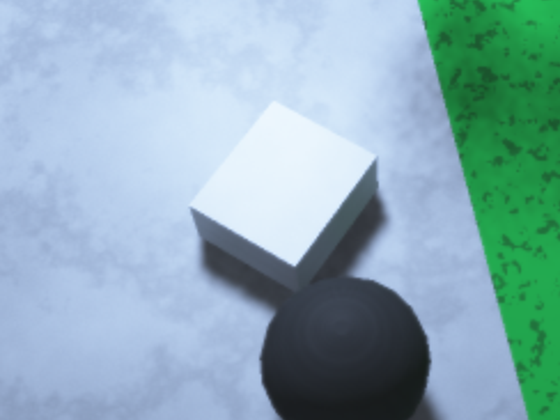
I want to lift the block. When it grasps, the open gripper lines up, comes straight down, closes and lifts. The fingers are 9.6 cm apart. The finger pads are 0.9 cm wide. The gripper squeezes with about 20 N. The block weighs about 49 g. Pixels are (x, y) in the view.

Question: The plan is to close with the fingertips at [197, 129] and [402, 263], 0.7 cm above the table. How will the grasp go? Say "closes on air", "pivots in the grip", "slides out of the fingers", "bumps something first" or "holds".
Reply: holds
